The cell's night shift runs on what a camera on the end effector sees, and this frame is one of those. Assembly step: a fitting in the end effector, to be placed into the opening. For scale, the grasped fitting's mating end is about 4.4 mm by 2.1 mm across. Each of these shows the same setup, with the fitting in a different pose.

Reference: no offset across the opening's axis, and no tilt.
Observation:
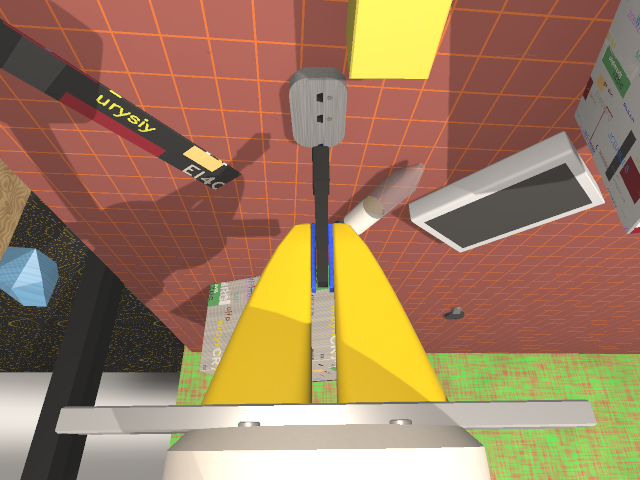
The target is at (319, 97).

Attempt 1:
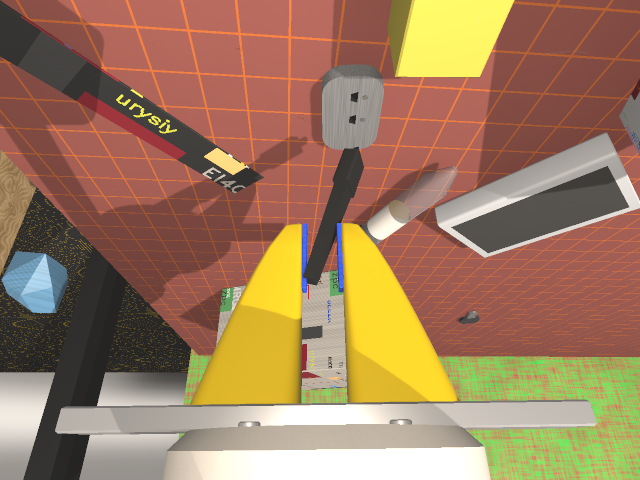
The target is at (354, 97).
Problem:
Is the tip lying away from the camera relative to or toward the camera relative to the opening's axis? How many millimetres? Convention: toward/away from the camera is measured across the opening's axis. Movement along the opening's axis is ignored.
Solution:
6 mm away
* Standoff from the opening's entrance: 21 mm

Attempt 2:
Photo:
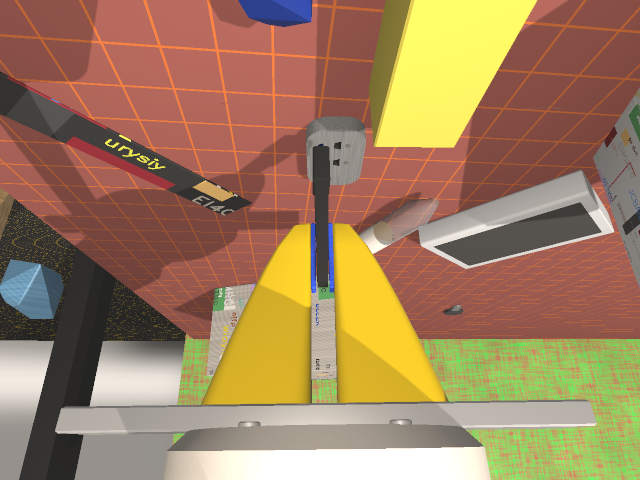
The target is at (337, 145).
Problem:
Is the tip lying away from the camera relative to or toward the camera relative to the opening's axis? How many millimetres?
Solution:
7 mm toward
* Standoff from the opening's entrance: 5 mm

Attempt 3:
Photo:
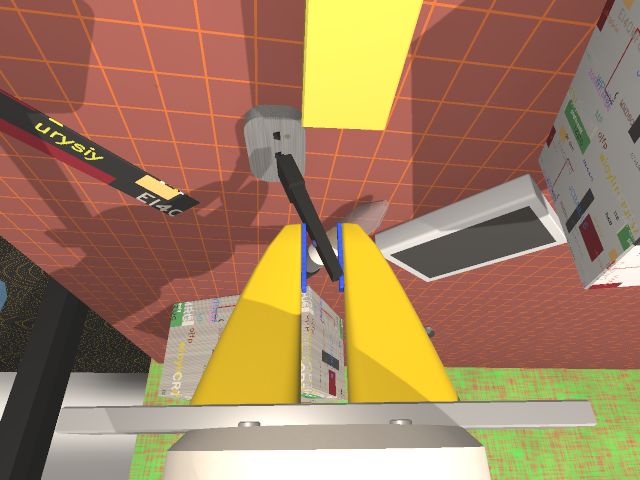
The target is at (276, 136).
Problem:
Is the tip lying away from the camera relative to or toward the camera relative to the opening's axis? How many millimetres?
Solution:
2 mm away
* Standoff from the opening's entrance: 9 mm

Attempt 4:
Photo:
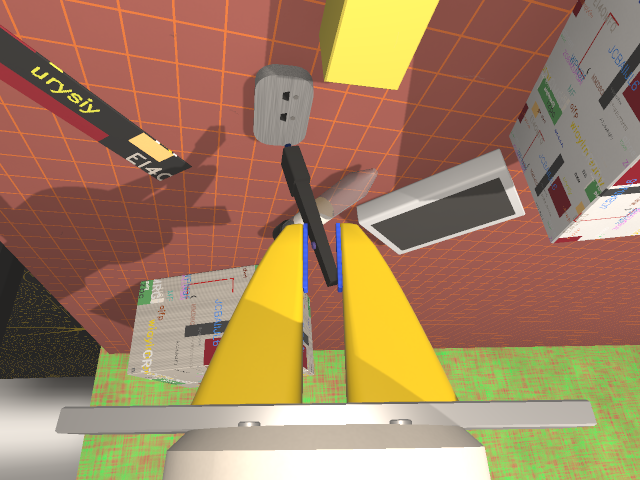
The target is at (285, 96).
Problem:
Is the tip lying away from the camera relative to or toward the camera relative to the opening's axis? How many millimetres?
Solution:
1 mm toward
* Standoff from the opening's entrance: 28 mm

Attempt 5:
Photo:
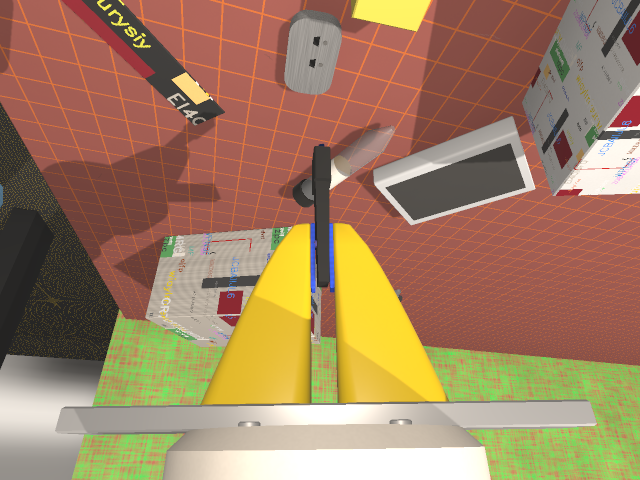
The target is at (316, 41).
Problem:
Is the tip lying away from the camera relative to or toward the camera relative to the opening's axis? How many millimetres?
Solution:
1 mm away
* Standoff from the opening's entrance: 61 mm

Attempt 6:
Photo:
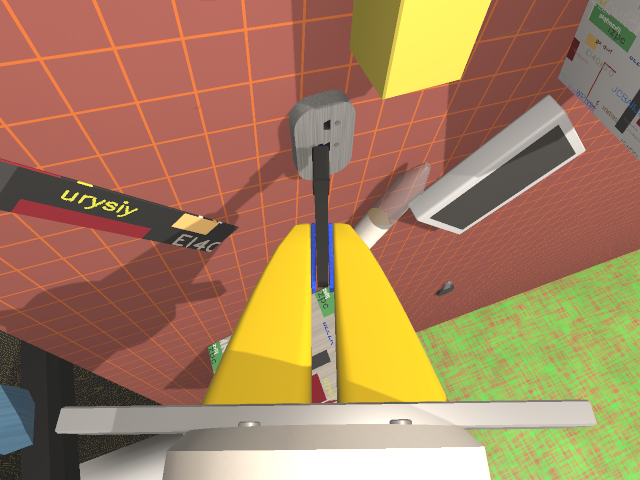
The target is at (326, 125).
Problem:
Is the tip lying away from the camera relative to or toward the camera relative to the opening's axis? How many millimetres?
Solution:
6 mm away
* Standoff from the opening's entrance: 2 mm

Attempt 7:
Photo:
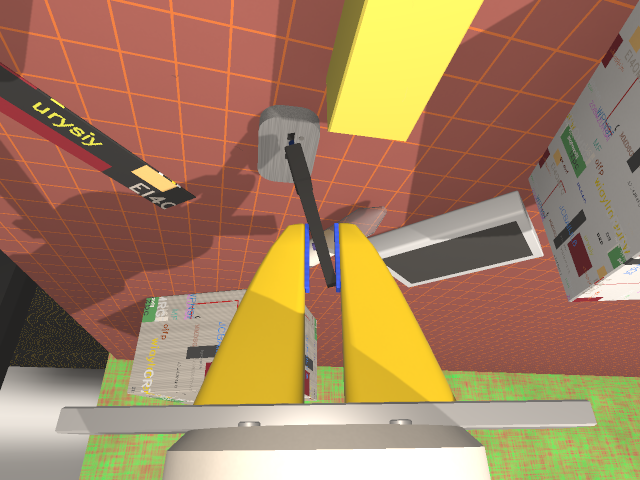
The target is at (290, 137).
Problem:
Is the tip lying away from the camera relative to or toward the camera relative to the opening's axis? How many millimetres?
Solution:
6 mm toward
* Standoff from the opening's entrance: 8 mm
